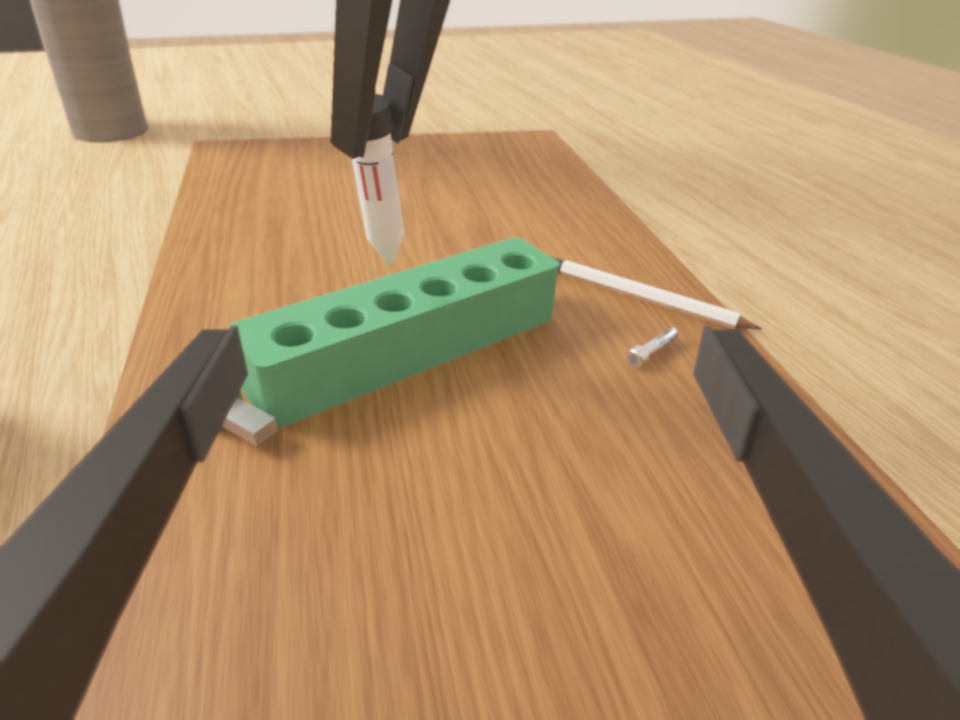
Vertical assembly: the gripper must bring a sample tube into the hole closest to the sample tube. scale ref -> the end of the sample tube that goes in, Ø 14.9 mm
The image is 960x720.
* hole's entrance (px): x=394, y=300
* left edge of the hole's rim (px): x=376, y=301

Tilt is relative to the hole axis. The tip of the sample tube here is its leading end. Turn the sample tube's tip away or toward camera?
toward
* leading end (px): x=389, y=261

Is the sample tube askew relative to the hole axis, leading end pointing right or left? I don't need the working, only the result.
right

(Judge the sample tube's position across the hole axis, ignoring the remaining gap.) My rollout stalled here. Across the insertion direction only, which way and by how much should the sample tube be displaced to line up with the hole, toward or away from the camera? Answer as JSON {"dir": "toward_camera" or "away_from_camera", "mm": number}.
{"dir": "toward_camera", "mm": 3.6}

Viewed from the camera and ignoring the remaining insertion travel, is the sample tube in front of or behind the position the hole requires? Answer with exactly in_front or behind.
behind
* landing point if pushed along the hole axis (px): x=391, y=296
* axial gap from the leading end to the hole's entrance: 17.2 mm
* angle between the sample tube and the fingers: 18.4°
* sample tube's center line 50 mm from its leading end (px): x=371, y=148
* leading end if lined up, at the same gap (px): x=393, y=265
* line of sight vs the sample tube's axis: 54.8°
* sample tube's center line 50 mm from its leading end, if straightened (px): x=384, y=141
